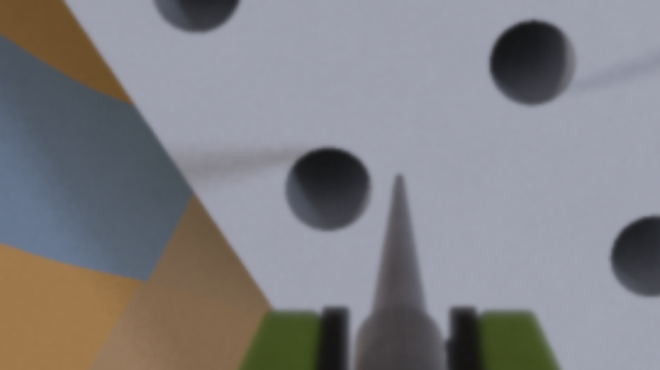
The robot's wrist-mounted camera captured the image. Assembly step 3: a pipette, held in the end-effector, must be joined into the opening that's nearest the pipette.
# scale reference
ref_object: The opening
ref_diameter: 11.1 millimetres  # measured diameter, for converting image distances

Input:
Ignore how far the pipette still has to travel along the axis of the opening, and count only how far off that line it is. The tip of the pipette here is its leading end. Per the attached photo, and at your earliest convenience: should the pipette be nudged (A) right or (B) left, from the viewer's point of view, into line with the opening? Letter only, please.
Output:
B
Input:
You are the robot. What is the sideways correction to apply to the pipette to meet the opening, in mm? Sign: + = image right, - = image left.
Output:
-9 mm
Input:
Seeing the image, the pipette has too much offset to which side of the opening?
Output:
The right
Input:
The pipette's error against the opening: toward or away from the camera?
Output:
Toward
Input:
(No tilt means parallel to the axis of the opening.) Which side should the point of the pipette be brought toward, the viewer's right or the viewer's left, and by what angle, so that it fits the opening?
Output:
The viewer's left, 3.5°
